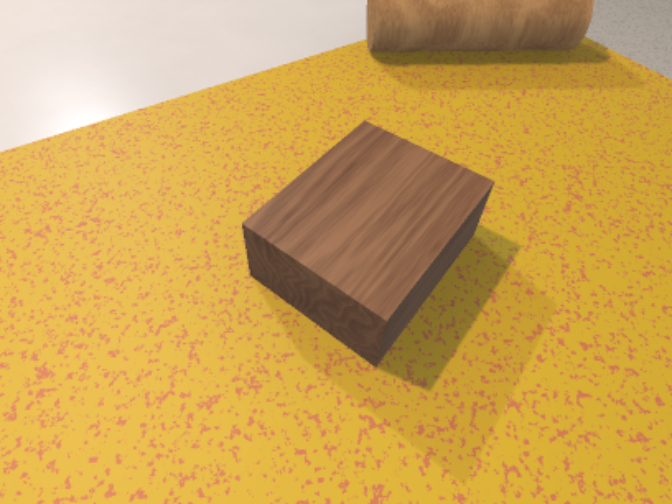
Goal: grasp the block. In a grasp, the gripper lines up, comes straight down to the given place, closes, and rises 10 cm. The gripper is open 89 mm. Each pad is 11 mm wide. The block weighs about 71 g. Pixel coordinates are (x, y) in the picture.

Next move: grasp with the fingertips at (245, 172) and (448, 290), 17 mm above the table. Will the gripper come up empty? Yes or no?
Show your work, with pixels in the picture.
Way in: clear.
The fingers overlap it by 13 mm from their tips.
Width at the pads: 55 mm
Once gripped, the pads press on it head-on.
Weight: about 71 g
Center of mass: (369, 229), 7 mm horizontally from the middle of where it's gripped
The pads can hold that.
Answer: No
